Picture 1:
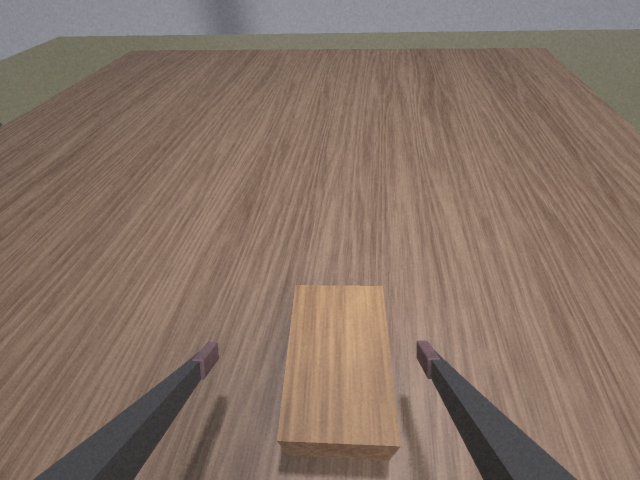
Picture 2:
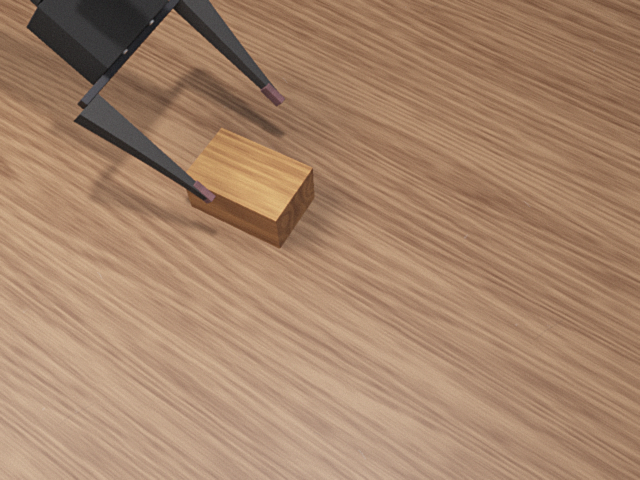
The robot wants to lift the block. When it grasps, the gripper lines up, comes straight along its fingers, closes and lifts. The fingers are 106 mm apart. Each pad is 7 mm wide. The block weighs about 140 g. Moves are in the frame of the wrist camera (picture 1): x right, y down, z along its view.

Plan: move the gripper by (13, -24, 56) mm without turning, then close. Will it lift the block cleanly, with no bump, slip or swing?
Yes.

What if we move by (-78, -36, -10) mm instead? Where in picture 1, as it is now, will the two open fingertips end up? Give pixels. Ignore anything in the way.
(59, 287) and (265, 284)

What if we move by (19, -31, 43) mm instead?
(266, 282) and (424, 280)

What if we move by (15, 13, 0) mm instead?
(246, 374) and (444, 373)

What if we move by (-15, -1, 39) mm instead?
(215, 327) and (374, 325)

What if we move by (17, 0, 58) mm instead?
(267, 321) and (414, 320)

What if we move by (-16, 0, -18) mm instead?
(172, 364) and (393, 363)

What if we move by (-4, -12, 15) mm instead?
(220, 321) and (401, 320)

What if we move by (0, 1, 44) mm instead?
(239, 329) and (395, 327)
